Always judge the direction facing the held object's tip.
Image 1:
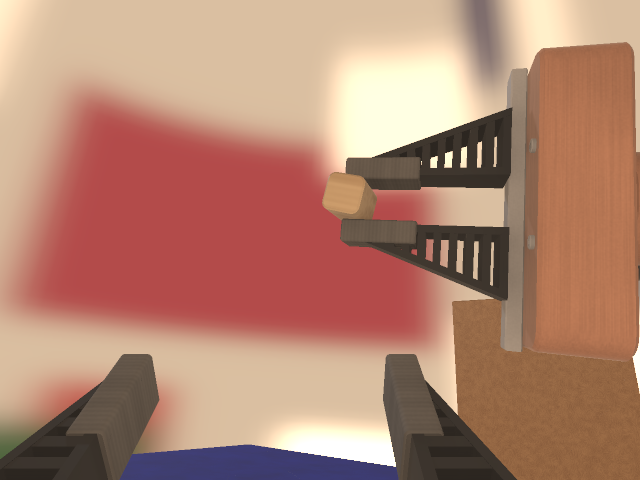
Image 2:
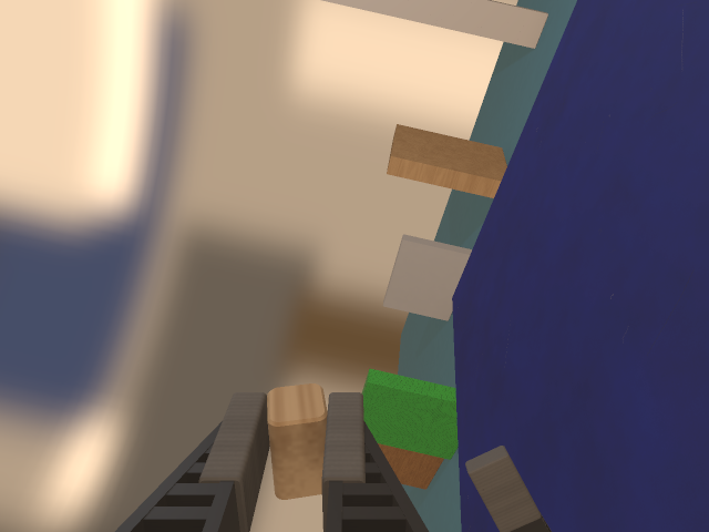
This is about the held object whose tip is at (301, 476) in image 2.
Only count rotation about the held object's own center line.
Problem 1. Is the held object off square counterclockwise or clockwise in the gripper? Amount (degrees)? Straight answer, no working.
clockwise, 10°
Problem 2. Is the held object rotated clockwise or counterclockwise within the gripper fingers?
clockwise
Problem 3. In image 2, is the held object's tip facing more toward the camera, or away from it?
away
